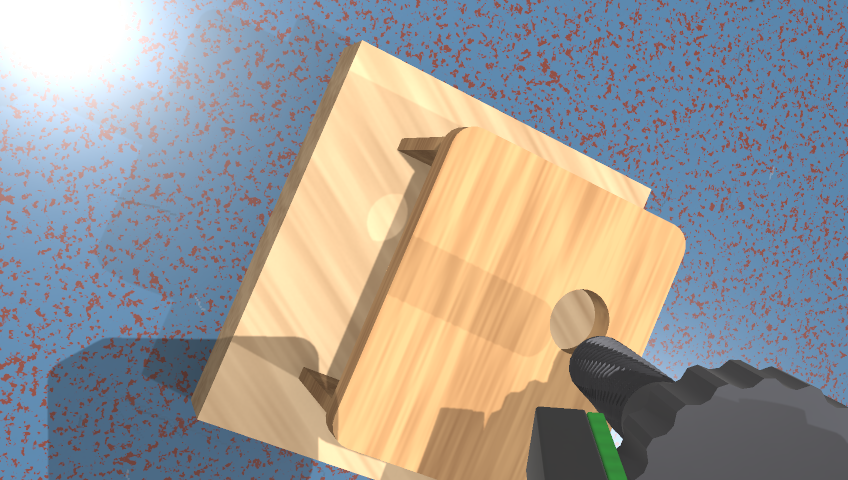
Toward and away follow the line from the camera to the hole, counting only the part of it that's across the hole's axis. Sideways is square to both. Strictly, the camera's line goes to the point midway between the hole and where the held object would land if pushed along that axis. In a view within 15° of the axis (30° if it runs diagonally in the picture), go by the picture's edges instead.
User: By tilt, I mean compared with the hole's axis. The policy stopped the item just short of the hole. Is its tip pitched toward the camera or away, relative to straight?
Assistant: Its tip is pitched away from the camera.
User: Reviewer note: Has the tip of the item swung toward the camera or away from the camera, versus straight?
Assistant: The tip has swung 16° away from the camera.
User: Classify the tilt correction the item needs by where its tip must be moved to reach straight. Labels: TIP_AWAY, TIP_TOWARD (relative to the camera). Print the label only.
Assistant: TIP_TOWARD
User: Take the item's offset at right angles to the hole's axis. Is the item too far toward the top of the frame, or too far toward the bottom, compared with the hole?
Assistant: Too far toward the bottom
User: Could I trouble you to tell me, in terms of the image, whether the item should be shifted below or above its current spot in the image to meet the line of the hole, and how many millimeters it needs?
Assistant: Above, 6 mm
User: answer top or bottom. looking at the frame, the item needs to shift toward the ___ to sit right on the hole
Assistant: top
